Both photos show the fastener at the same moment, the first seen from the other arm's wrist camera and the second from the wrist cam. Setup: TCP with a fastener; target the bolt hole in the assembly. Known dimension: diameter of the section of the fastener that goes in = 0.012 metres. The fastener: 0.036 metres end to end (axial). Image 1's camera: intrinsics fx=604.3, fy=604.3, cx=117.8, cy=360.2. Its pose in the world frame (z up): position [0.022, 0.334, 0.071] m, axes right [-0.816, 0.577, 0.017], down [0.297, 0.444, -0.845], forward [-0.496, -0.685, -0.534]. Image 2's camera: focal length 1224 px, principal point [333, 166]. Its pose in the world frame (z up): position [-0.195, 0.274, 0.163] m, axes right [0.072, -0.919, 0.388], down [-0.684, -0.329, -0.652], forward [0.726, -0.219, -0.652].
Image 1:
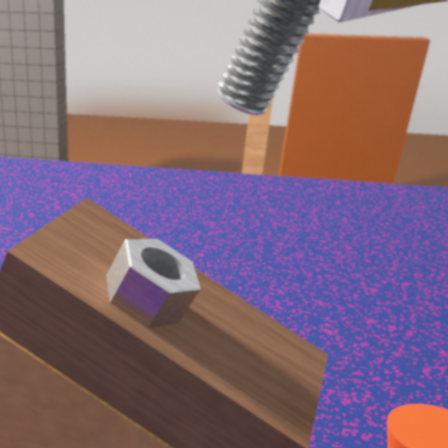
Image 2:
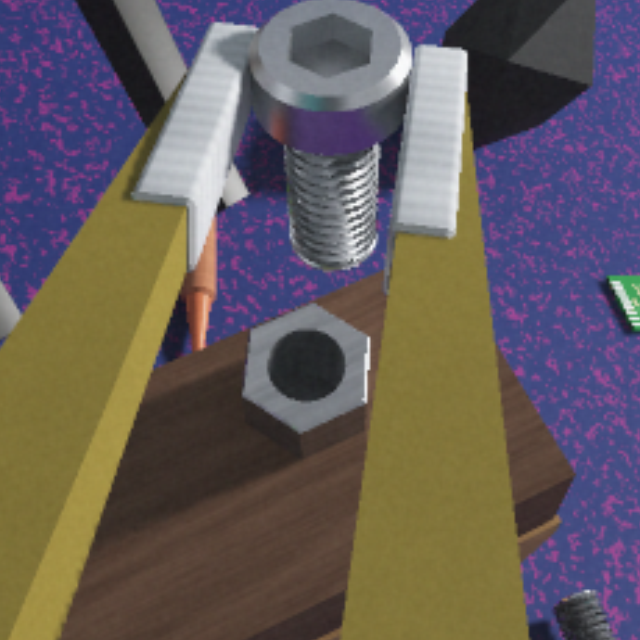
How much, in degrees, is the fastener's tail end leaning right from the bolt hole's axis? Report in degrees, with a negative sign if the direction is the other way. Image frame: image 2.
-1

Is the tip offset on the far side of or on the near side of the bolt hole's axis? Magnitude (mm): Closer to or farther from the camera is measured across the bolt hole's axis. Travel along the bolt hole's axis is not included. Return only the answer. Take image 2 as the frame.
0 mm

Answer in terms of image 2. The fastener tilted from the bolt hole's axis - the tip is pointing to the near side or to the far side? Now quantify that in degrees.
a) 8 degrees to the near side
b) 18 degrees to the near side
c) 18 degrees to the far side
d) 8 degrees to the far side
a

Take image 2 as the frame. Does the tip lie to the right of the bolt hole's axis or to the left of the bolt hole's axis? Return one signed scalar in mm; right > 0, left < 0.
4
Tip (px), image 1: [241, 101]
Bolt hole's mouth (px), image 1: [163, 263]
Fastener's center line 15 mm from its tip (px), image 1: [276, 30]
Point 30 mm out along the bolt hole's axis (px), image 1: [224, 160]
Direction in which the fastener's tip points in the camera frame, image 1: [-0.32, 0.63, 0.71]
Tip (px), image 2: [333, 238]
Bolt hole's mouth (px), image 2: [306, 364]
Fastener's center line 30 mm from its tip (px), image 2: [330, 80]
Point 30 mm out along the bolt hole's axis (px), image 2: [303, 278]
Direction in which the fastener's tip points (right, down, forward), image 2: [0.01, 0.66, 0.75]
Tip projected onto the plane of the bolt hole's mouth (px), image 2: [332, 366]
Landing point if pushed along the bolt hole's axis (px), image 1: [154, 252]
